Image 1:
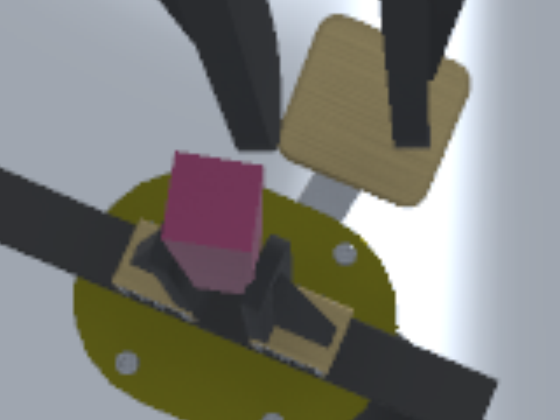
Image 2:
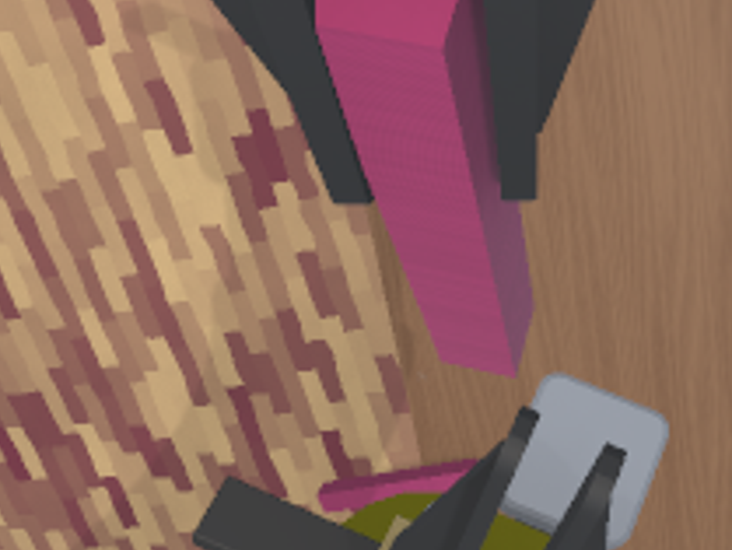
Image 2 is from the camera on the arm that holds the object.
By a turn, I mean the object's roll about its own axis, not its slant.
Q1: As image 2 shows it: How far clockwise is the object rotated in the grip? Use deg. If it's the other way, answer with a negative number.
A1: 15
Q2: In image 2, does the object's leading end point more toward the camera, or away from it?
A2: away
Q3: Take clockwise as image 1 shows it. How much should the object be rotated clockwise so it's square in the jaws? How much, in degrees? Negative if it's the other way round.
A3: 15
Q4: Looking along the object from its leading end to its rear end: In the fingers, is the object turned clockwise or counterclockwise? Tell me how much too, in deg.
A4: counterclockwise, 15°
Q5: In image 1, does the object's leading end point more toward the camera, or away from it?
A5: toward
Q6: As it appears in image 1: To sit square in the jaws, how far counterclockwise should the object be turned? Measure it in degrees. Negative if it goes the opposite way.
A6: -15
